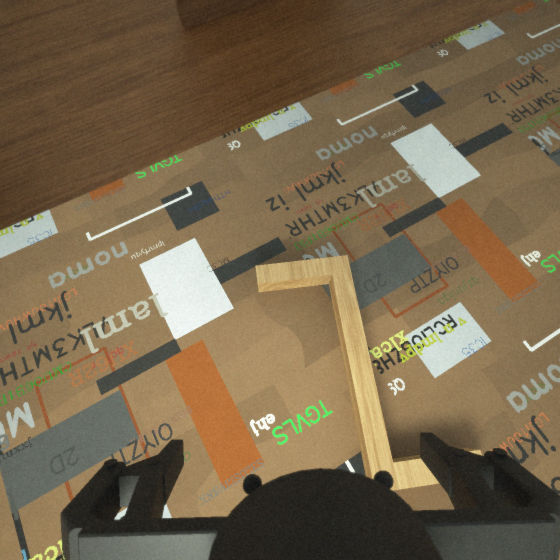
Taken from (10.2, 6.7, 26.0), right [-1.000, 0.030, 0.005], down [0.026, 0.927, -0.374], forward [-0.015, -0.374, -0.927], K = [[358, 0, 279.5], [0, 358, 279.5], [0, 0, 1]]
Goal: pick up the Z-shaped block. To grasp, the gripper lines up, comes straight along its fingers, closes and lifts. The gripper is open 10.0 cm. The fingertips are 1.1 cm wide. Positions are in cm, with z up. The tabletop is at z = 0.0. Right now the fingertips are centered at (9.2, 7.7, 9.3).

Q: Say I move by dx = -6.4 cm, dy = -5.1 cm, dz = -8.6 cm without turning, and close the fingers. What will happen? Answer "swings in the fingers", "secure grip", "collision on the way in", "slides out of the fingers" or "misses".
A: secure grip

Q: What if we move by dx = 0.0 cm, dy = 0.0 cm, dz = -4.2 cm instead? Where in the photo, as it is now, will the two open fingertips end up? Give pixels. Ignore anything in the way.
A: (202, 446) and (391, 441)

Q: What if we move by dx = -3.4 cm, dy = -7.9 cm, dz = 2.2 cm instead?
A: (260, 257) and (482, 252)

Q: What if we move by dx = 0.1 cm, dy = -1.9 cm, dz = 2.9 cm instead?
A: (166, 401) and (438, 394)

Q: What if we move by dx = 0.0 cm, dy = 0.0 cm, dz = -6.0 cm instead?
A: (209, 444) and (382, 439)
